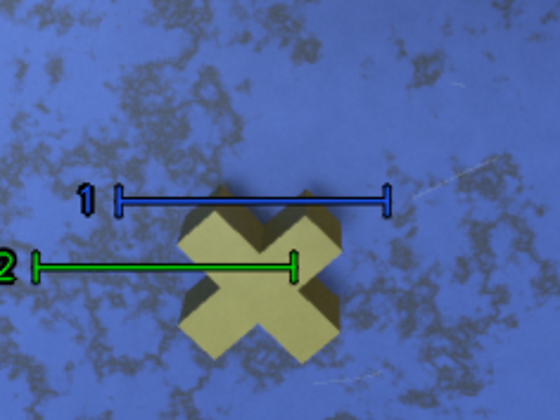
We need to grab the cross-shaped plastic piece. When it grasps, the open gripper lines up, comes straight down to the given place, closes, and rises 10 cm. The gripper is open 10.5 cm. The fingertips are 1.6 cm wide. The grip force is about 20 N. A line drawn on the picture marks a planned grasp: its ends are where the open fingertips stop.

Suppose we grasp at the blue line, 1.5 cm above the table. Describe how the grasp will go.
A finger catches its edge, and pushes it aside.
